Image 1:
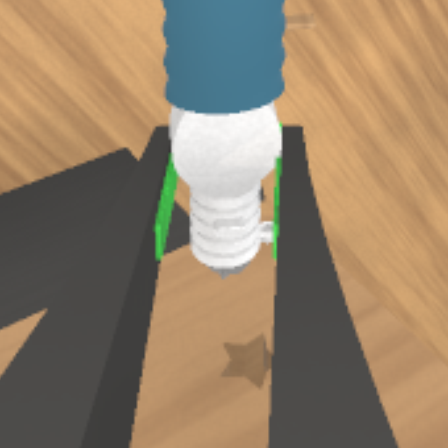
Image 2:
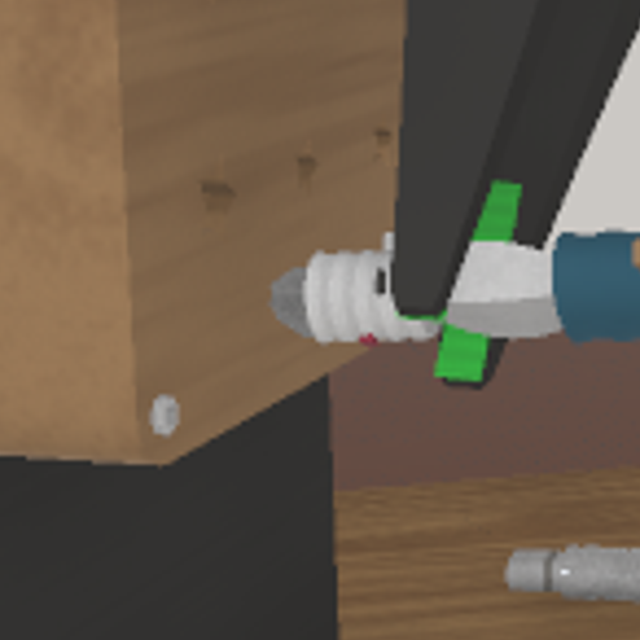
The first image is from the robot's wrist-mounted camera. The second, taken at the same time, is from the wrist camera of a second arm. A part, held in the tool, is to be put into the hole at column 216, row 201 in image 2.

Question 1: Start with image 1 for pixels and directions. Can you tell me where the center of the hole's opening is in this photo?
(250, 360)
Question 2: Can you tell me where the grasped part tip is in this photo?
(225, 269)
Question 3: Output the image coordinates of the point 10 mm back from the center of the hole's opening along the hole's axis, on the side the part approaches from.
(251, 303)
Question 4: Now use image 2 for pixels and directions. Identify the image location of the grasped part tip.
(275, 299)
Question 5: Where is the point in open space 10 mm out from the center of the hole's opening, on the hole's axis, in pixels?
(302, 203)
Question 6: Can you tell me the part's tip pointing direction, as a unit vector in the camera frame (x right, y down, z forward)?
[-0.92, 0.05, 0.38]
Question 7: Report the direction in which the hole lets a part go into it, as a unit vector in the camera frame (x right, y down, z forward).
[-0.91, -0.02, 0.41]
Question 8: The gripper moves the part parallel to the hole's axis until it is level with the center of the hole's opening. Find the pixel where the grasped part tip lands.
(212, 297)
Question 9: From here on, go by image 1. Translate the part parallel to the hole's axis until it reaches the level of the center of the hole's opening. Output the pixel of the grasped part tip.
(225, 308)
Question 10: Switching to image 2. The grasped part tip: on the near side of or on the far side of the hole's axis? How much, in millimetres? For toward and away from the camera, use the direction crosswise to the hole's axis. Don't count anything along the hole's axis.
near side, 0.3 mm
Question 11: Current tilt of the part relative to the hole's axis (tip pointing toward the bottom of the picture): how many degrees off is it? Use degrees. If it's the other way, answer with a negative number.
4
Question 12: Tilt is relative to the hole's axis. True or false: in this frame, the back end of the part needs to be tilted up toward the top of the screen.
False
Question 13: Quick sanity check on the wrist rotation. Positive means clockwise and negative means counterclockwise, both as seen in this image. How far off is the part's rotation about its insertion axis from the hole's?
26°
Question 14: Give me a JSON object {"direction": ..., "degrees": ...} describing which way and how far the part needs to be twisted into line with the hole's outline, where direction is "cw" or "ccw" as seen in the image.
{"direction": "ccw", "degrees": 26}
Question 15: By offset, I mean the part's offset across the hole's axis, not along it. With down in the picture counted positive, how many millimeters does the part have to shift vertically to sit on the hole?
-10.3 mm
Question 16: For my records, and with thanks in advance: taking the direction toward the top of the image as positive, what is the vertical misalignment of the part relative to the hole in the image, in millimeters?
-10.3 mm
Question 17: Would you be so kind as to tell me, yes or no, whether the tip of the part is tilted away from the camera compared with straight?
No
